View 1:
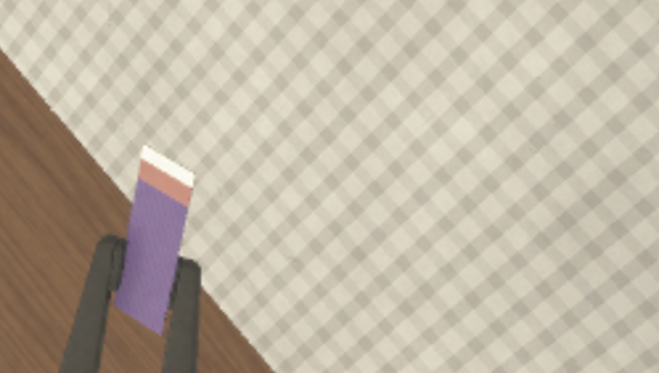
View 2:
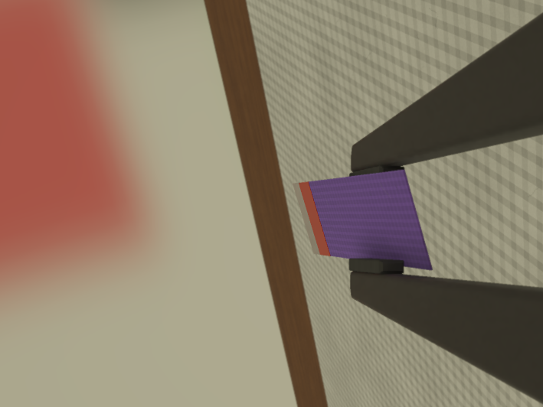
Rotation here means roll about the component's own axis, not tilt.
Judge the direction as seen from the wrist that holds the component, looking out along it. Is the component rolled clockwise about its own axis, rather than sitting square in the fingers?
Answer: No

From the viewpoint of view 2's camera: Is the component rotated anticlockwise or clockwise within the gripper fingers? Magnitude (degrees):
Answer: 18.6° anticlockwise

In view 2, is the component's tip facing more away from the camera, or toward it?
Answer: Away
